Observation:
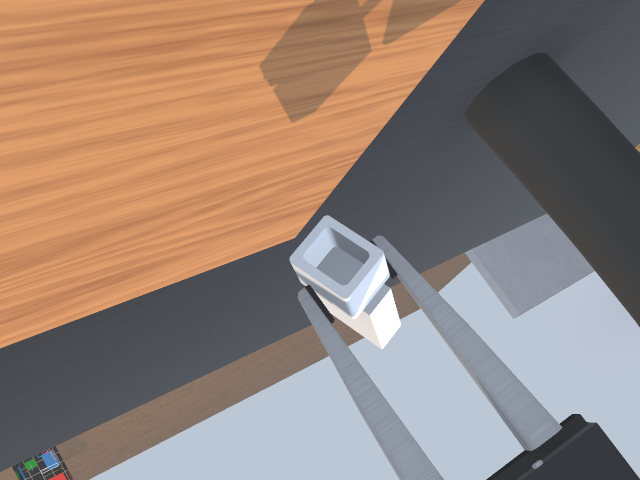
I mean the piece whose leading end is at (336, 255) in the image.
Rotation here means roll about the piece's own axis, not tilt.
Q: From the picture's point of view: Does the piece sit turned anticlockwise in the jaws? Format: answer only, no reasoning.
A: Yes
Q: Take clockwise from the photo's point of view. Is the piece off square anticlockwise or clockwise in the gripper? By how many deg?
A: Anticlockwise, 17 degrees
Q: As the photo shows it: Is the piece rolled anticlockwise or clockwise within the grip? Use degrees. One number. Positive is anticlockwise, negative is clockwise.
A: 17
